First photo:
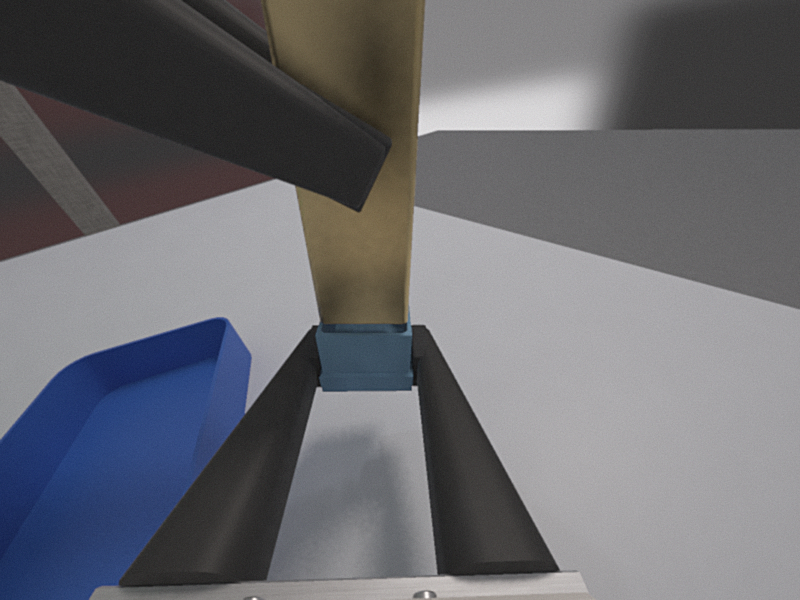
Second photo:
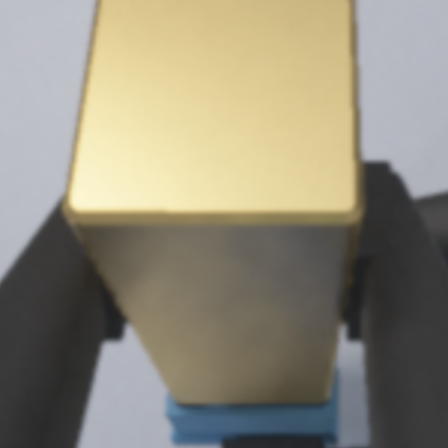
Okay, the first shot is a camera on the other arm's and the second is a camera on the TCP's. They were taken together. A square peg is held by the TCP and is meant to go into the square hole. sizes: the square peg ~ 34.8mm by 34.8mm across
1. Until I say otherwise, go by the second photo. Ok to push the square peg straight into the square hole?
Yes. It's lined up and straight, so slide it straight in.
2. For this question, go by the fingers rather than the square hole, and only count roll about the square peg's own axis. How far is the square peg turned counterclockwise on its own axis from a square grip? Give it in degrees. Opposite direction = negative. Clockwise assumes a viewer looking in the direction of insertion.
0
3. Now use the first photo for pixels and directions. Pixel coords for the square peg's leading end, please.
(366, 299)
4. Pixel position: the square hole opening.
(366, 306)
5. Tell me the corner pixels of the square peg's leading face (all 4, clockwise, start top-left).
(334, 279), (401, 279), (404, 323), (322, 323)
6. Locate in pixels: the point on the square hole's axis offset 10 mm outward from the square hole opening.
(365, 287)
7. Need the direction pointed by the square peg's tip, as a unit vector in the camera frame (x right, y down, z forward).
[-0.02, 0.80, 0.60]
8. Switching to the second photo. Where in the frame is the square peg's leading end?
(253, 325)
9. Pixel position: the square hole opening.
(254, 329)
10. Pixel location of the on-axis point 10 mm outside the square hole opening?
(252, 317)
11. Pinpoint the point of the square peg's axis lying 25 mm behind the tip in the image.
(248, 291)
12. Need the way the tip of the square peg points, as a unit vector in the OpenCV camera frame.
[-0.03, 0.51, 0.86]
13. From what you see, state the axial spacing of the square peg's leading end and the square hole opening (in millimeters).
3.7
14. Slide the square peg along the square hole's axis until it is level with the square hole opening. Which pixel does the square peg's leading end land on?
(254, 329)
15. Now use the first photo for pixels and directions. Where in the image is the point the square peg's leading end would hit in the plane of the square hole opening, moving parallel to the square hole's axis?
(366, 306)
